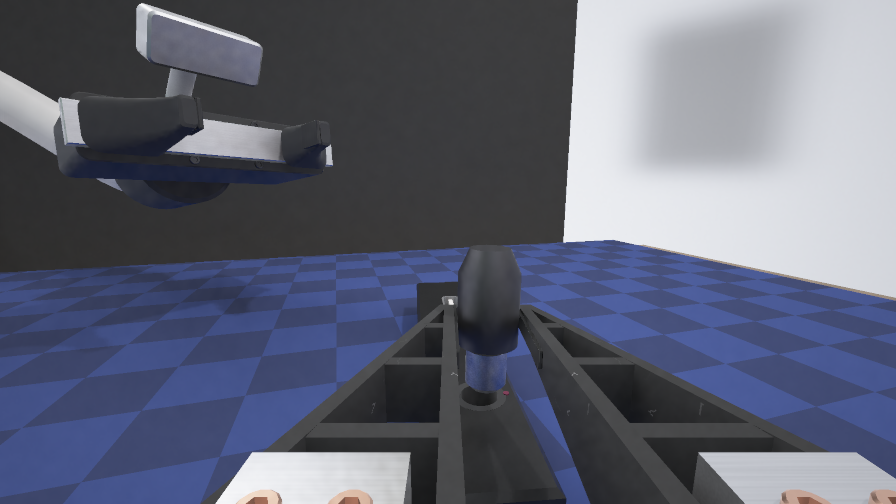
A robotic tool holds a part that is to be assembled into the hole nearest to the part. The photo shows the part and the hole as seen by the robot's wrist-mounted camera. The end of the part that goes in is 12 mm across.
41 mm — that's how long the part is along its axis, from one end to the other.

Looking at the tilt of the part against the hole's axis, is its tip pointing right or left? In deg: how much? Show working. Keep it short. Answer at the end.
Tip at [485, 385]
30 mm back along its center line: [489, 288]
If it were straight, that would be at [487, 288]
The difference has a component of 2.0 px right
At about 3.56 px/mm, that's 2.0 / 3.56 = 0.6 mm
Its rear end leans asin(0.6 / 30) = 1° that way, so its tip points left
=> 1° left
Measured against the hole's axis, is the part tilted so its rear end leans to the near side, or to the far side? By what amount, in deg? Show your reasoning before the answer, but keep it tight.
Tip at [485, 385]
30 mm back along its center line: [489, 288]
If it were straight, that would be at [487, 288]
The difference has a component of 0.5 px to the far side
At about 1.01 px/mm, that's 0.5 / 1.01 = 0.5 mm
Its rear end leans asin(0.5 / 30) = 1° that way, so its tip points to the near side
=> 1° to the far side
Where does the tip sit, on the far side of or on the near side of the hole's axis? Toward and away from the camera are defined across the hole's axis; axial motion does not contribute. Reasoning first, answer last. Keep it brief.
Tip at [485, 385], hole at [479, 395]
Gap along the axis ≈ 9.7 mm
Pushed straight in, it lands at [484, 414]
Its miss has a component of 19.4 px to the near side
Scale that way ≈ 1.87 px/mm
Offset = 19.4 / 1.87 = 10.4 mm
=> Near side
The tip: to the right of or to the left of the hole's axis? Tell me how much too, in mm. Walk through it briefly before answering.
Tip at [485, 385], hole at [479, 395]
Gap along the axis ≈ 9.7 mm
Pushed straight in, it lands at [484, 414]
Its miss has a component of 5.4 px right
Scale that way ≈ 3.18 px/mm
Offset = 5.4 / 3.18 = 1.7 mm
=> 1.7 mm right
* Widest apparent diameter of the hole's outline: 37 px
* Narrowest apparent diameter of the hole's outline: 21 px
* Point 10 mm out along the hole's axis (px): [479, 367]
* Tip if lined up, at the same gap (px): [479, 368]
